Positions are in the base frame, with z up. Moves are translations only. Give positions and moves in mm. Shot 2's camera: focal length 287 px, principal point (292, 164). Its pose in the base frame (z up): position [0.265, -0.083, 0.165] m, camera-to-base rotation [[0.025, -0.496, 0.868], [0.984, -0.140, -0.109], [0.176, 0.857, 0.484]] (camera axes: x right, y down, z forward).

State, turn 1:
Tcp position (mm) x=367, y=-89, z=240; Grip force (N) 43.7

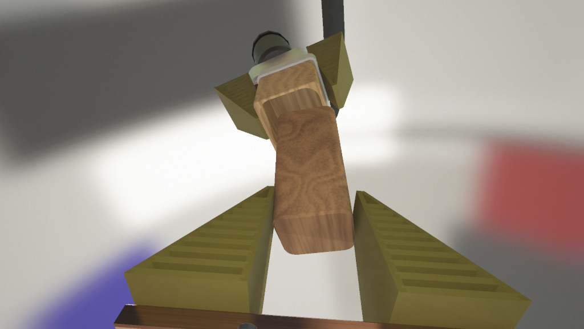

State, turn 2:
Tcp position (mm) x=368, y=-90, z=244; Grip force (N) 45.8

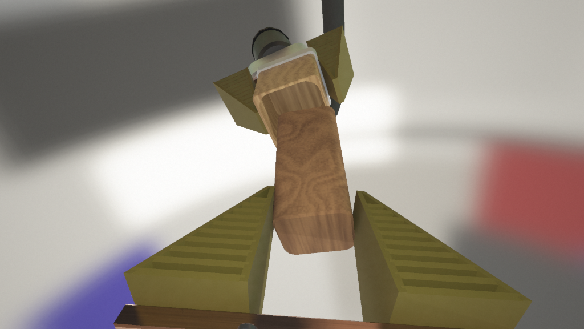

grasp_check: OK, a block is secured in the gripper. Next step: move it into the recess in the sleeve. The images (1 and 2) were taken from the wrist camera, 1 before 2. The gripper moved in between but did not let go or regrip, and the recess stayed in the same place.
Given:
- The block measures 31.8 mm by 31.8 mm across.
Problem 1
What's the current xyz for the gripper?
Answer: x=368, y=-90, z=244
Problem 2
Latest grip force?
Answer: 45.8 N
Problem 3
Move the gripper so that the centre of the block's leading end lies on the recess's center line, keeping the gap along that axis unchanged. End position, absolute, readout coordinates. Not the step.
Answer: x=368, y=-98, z=242
